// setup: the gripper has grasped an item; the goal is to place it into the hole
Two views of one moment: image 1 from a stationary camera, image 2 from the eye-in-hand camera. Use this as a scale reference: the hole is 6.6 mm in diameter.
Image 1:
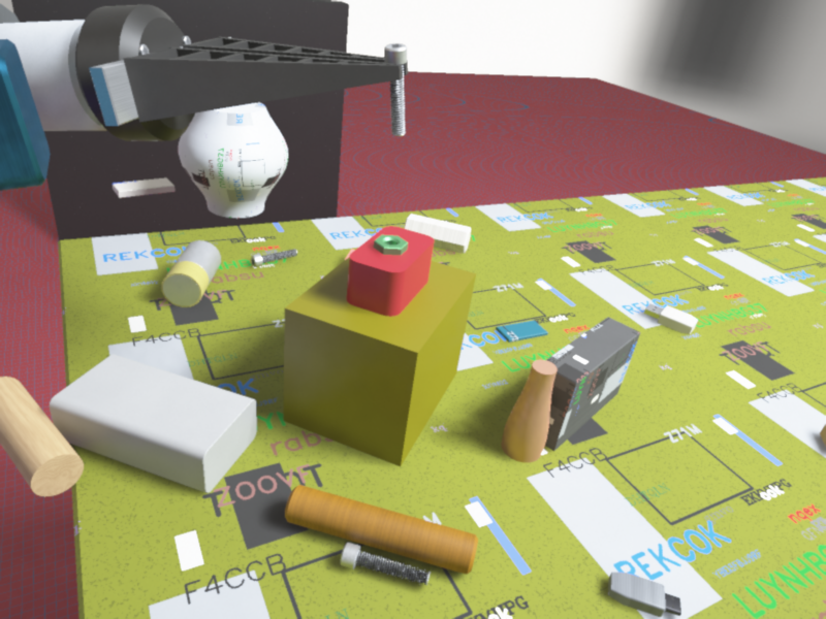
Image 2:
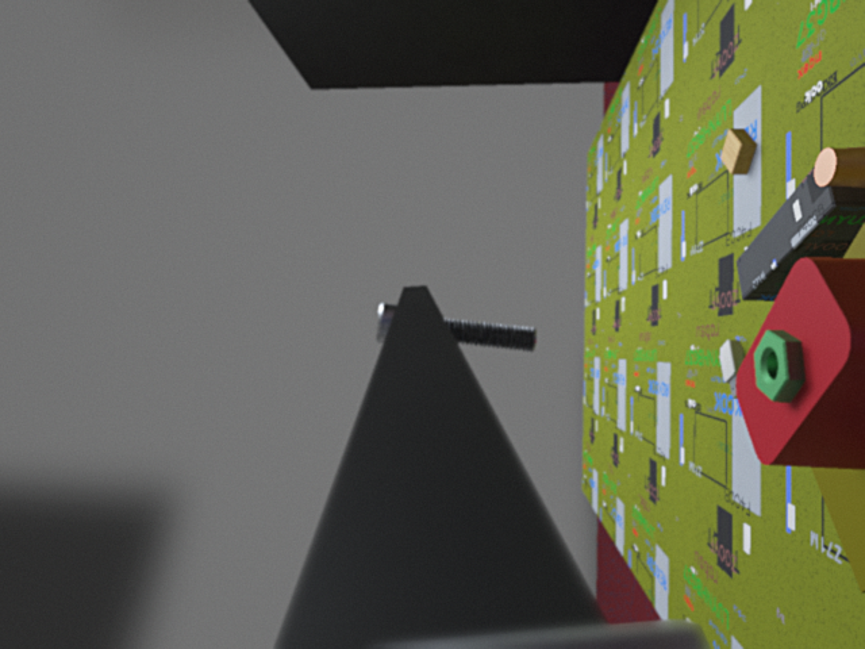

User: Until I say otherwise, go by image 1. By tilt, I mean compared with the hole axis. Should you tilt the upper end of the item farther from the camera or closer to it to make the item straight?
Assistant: farther
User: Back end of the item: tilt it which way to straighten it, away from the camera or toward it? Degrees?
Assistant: Away from the camera, 9°
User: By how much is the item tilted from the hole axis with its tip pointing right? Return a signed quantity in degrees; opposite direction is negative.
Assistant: 8
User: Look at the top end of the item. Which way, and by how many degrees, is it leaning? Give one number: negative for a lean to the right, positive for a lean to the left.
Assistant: +8°
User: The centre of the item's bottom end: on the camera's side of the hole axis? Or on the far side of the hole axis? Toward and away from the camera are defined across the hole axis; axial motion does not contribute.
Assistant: Camera's side
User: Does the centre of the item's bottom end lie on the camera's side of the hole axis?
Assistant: Yes
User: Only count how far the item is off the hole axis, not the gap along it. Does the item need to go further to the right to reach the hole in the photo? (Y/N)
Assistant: Y
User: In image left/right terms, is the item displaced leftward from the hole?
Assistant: Yes
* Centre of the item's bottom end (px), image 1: (398, 133)
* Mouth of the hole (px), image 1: (391, 241)
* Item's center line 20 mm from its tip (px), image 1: (396, 87)
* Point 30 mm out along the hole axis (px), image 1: (397, 182)
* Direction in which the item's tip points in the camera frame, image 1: [0.02, 0.76, 0.65]
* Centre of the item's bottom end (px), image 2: (533, 340)
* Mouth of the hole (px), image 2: (768, 365)
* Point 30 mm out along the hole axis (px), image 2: (635, 361)
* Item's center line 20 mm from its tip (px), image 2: (449, 330)
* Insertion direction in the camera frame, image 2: [0.99, 0.02, -0.11]
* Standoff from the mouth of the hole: 54.2 mm
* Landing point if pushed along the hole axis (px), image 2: (779, 346)
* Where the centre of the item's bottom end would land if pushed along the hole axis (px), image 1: (386, 245)
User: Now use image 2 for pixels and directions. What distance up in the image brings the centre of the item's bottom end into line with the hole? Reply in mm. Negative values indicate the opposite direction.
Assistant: -4.4
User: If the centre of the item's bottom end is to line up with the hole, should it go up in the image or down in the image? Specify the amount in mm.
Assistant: 4.4 mm down
